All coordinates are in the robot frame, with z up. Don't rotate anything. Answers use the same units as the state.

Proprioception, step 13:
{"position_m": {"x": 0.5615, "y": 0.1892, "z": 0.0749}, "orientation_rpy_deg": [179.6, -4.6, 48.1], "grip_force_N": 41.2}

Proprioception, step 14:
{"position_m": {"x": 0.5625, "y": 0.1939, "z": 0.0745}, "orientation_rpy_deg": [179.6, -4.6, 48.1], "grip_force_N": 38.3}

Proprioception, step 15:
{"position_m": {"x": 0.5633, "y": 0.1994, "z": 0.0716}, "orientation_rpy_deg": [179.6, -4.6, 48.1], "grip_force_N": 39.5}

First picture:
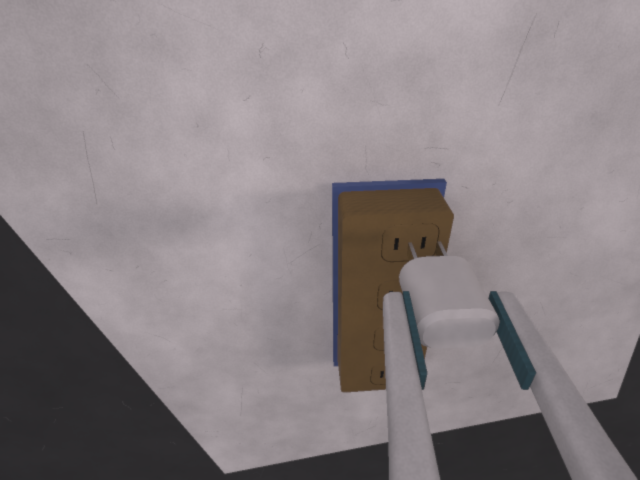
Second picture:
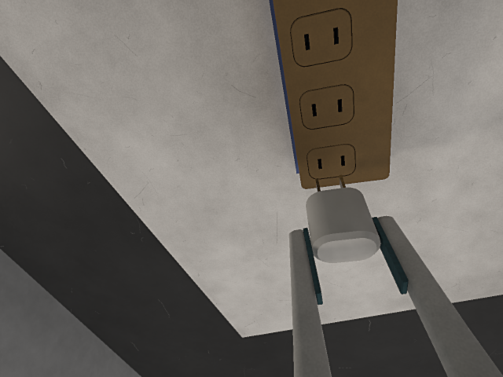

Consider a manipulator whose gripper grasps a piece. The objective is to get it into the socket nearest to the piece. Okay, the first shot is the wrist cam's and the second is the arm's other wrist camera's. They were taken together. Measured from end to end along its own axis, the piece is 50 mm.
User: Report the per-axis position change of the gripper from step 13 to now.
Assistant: {"x": 0.0018, "y": 0.0102, "z": -0.0033}
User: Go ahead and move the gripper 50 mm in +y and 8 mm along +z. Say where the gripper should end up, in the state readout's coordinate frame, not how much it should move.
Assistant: {"x": 0.5633, "y": 0.2494, "z": 0.0796}
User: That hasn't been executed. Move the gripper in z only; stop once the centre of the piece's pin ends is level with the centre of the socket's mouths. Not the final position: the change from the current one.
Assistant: {"x": 0.0000, "y": 0.0000, "z": -0.0104}
